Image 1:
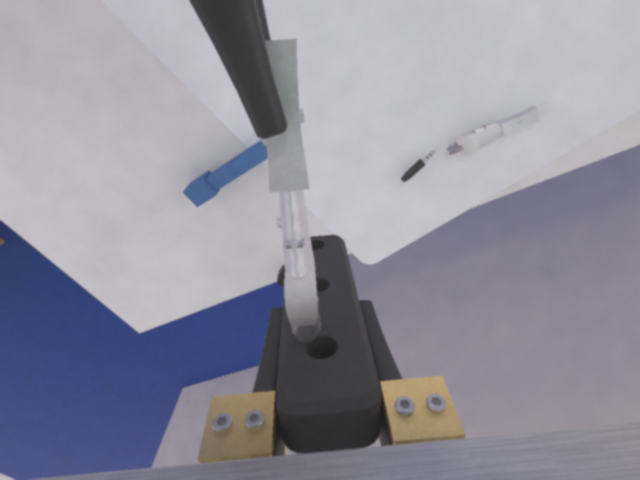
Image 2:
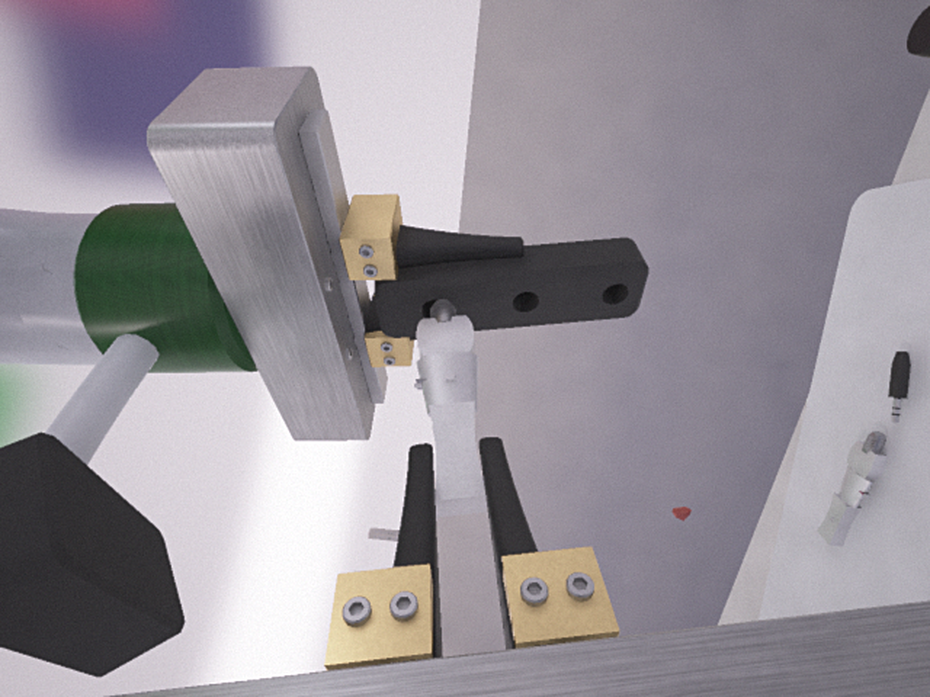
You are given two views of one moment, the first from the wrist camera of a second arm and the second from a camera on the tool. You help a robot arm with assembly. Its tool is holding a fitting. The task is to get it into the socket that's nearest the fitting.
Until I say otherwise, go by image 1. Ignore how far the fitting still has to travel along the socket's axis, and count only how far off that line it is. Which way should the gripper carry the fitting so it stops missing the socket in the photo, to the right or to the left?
It should carry it to the right.
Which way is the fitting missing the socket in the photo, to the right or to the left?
It's missing it to the left.
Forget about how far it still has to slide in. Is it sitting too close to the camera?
No
